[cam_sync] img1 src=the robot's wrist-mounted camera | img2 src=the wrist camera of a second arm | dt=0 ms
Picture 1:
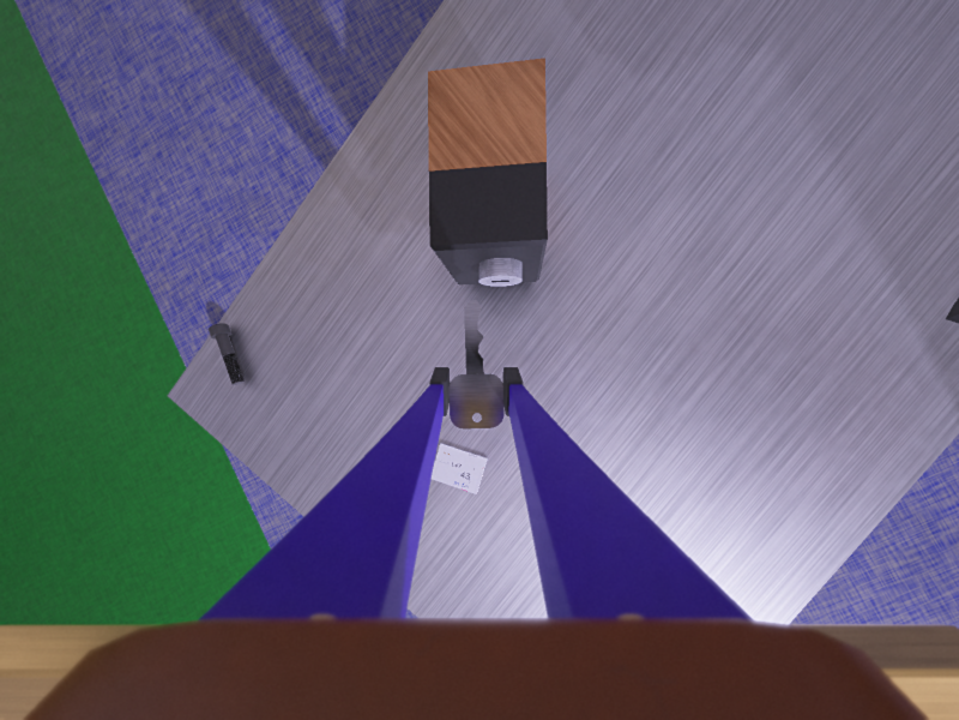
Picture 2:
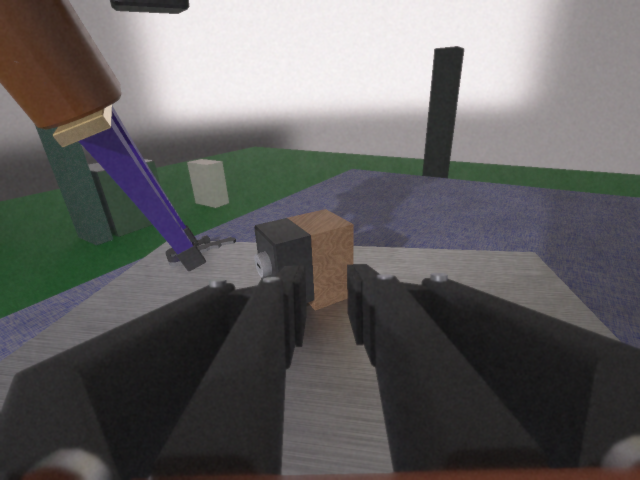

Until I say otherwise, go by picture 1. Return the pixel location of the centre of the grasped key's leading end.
(473, 300)
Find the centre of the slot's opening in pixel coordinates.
(500, 281)
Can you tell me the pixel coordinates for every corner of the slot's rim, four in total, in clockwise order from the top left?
(491, 280), (509, 280), (509, 281), (491, 282)
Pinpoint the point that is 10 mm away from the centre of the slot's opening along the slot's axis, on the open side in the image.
(500, 301)
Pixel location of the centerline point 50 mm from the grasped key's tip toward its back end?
(477, 415)
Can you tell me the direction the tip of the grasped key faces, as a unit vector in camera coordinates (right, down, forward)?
[-0.03, -1.00, -0.02]
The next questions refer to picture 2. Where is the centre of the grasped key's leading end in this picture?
(235, 239)
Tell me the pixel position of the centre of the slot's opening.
(258, 265)
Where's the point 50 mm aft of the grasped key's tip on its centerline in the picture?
(174, 256)
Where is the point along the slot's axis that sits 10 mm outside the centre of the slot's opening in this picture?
(247, 268)
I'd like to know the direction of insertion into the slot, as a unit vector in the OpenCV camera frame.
[0.87, -0.24, 0.43]
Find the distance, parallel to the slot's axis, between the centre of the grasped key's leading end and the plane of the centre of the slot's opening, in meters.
0.0141 m
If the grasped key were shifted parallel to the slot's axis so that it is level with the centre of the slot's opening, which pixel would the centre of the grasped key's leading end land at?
(251, 235)
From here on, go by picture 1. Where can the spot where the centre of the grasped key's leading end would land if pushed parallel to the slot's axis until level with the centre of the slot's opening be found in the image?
(473, 268)
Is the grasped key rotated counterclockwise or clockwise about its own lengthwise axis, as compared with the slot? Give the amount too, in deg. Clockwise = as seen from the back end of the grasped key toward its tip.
Unclear from this view: somewhere between 29° clockwise and 1° counterclockwise. A closer look or another angle would help.
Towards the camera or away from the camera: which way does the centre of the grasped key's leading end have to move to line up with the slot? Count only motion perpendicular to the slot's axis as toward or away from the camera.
Away
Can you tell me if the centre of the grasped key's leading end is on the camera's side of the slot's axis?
Yes
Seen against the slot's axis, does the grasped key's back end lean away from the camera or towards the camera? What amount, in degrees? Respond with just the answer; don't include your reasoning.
Away, 2°
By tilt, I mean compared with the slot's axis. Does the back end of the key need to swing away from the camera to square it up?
No
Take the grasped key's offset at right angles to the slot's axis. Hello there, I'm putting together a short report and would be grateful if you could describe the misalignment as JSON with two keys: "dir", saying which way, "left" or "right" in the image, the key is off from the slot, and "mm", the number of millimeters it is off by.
{"dir": "left", "mm": 12.5}
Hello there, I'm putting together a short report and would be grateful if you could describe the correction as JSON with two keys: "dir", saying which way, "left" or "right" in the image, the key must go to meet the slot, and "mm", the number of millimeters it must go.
{"dir": "right", "mm": 12.5}
